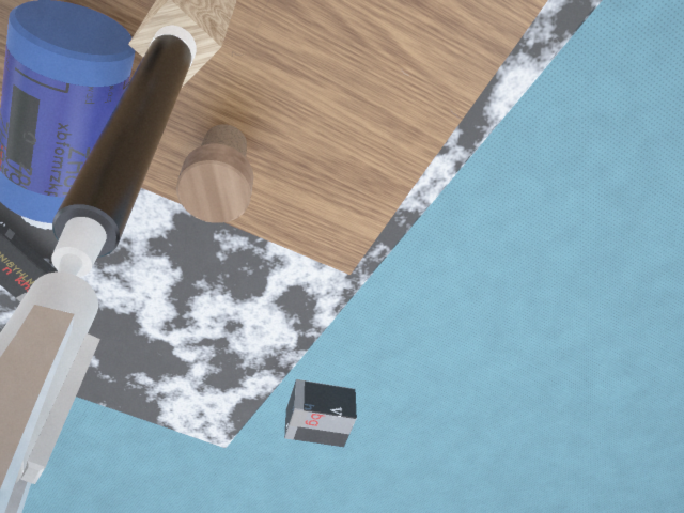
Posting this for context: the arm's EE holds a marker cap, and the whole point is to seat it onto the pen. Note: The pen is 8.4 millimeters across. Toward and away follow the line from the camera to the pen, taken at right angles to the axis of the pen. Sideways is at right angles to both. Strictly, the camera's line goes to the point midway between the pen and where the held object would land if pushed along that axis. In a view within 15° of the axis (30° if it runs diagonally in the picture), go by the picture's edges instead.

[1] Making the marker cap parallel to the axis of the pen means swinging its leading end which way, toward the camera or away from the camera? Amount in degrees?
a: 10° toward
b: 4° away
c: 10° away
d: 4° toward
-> a
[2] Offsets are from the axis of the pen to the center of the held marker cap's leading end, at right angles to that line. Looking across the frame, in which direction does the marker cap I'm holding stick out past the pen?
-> To the right.
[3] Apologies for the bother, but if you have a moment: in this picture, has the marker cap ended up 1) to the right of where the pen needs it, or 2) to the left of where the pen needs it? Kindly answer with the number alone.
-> 1
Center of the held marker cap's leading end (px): (64, 300)
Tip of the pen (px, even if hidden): (61, 283)
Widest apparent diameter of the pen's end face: 14 px
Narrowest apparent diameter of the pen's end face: 10 px
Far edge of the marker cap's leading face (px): (52, 324)
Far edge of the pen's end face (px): (59, 287)
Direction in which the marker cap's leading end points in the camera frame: [-0.07, -0.47, 0.88]
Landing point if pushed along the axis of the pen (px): (71, 285)
